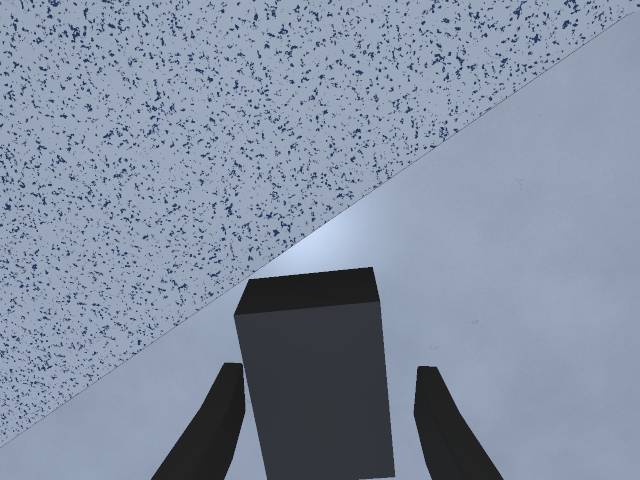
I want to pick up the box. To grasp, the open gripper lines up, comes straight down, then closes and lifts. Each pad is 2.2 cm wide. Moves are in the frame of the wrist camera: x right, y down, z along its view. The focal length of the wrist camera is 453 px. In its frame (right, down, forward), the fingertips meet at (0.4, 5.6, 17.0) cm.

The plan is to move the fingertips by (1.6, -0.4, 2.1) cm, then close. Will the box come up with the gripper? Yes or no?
No

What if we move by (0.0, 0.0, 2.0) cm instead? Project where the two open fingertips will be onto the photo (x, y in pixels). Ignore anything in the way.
(252, 372) and (405, 375)

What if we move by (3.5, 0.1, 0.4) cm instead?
(338, 388) and (505, 391)

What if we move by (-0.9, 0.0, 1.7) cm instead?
(229, 374) and (384, 377)

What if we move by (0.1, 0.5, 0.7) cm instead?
(249, 395) and (413, 399)

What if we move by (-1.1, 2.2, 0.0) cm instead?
(216, 446) and (386, 450)
